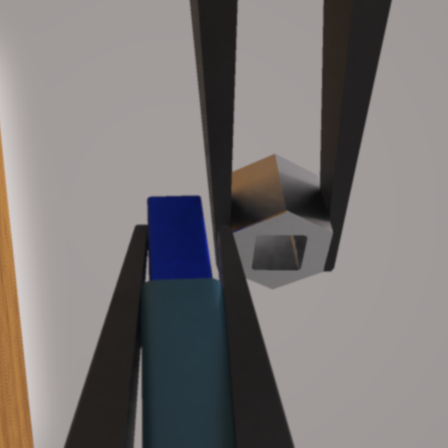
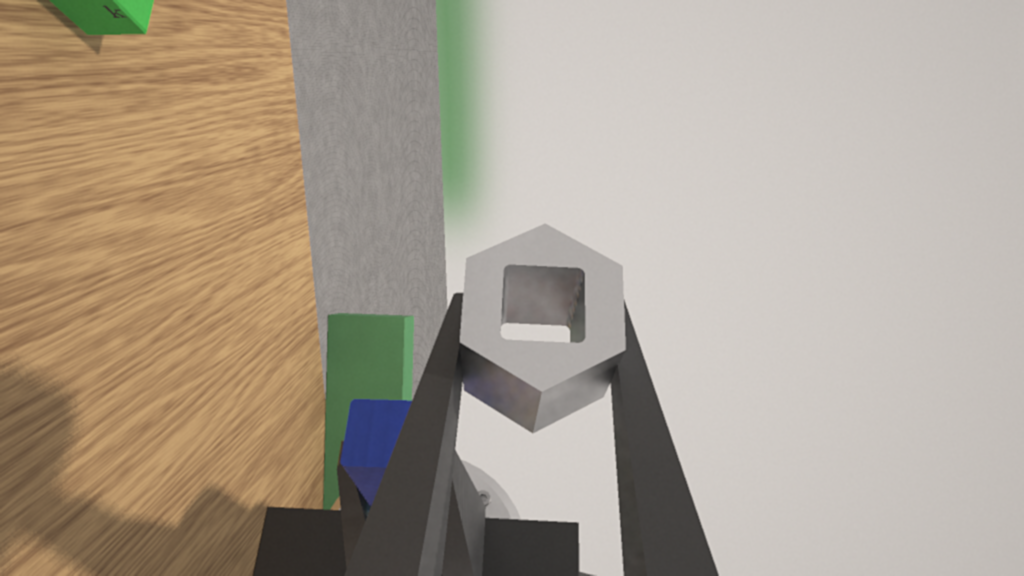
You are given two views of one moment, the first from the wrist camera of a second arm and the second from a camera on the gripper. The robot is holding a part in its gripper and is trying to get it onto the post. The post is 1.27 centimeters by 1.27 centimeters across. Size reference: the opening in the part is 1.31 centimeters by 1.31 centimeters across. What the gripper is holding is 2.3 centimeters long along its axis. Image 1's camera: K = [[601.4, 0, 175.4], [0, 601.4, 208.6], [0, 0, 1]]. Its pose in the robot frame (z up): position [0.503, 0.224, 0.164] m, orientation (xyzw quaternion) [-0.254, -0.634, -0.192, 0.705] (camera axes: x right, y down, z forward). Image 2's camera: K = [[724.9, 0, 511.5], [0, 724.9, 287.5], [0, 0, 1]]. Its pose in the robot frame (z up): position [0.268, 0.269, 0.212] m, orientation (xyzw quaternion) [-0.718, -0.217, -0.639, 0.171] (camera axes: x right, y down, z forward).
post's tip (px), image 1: x=174, y=217
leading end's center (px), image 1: x=279, y=253
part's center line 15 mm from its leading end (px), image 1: x=272, y=214
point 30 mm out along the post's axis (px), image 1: x=168, y=151
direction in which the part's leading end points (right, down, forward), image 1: [0.00, 0.67, -0.74]
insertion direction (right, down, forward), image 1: [0.05, 0.60, -0.80]
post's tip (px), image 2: x=380, y=432
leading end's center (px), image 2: x=534, y=356
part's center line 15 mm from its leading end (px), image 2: x=540, y=324
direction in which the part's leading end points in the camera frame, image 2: [-0.03, 0.45, 0.89]
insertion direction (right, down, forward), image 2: [0.02, 0.53, 0.85]
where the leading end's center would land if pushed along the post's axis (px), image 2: x=534, y=362
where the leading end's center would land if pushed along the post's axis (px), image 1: x=280, y=259

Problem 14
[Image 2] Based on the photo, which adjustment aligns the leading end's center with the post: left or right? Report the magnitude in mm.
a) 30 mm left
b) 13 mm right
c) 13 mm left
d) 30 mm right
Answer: a

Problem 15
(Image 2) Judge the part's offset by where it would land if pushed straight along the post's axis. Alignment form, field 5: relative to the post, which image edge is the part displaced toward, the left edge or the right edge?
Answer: Right edge

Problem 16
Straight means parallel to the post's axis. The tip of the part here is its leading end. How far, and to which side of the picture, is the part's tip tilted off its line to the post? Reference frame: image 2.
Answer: 2° to the left

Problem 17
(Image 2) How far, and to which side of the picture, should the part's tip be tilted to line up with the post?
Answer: 2° to the right

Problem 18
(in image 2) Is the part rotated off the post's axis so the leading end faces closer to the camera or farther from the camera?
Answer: farther

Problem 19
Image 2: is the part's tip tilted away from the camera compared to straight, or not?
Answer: yes

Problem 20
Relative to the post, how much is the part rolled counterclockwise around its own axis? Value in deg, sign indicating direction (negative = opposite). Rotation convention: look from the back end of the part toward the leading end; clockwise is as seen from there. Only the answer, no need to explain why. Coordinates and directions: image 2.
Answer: 0

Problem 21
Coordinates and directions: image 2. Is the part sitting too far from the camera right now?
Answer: Yes

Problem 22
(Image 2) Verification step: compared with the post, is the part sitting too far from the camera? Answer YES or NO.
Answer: YES

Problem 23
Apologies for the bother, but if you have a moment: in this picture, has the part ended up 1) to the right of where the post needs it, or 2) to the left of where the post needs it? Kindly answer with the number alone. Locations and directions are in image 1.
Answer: 1
